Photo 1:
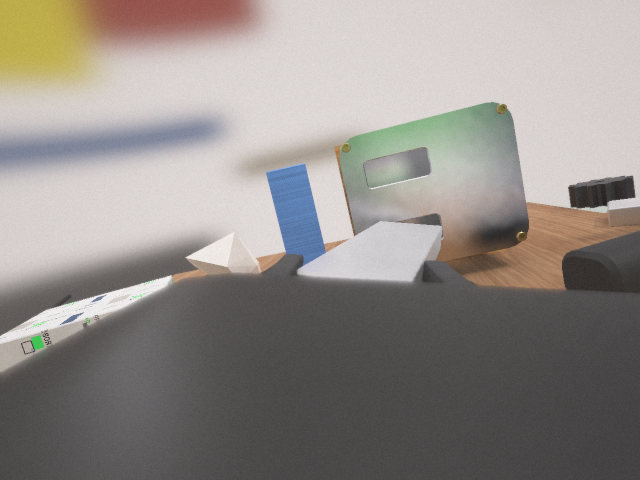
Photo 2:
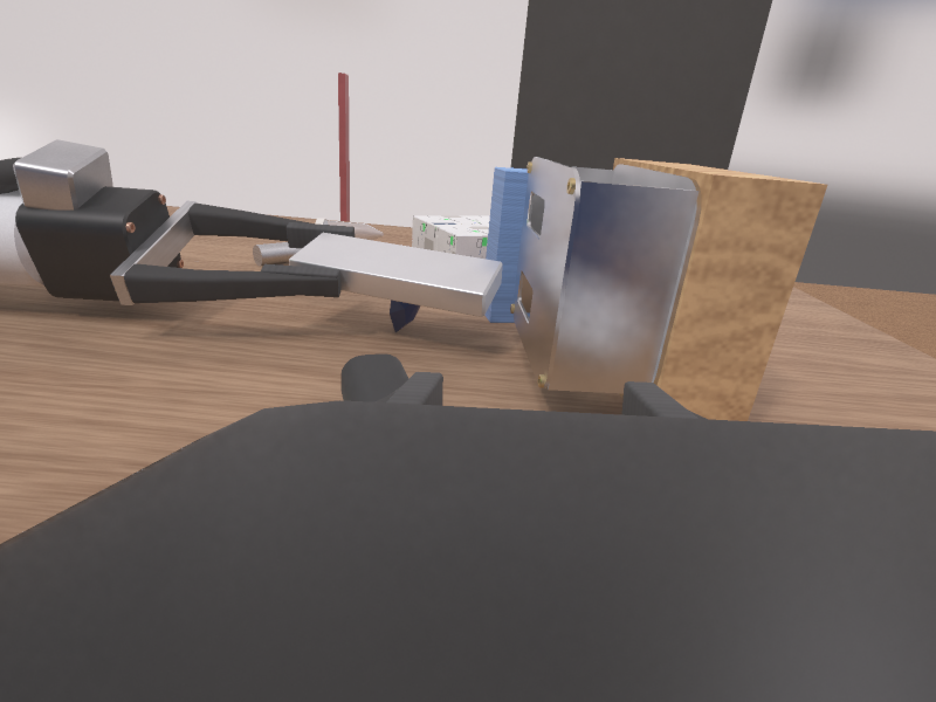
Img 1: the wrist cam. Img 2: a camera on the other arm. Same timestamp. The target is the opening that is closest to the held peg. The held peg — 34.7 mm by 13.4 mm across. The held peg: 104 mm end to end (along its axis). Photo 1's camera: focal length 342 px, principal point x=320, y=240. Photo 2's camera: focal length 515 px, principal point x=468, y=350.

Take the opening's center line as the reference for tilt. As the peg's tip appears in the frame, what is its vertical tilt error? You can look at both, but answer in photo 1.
Tip tilted up
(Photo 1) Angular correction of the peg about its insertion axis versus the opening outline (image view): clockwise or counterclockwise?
counterclockwise
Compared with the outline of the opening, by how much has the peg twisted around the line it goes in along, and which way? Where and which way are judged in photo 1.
Clockwise, 15°.
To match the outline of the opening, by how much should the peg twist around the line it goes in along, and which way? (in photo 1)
Anticlockwise, 15°.
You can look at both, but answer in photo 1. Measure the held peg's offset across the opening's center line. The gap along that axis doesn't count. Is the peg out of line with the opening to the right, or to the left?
left
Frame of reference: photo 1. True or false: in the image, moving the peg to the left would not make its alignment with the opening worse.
False
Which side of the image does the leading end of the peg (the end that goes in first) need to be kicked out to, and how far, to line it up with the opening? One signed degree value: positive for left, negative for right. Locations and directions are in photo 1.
19°
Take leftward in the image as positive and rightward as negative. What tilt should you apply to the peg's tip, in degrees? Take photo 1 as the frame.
19°
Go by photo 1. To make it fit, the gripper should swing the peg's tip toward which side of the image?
Left
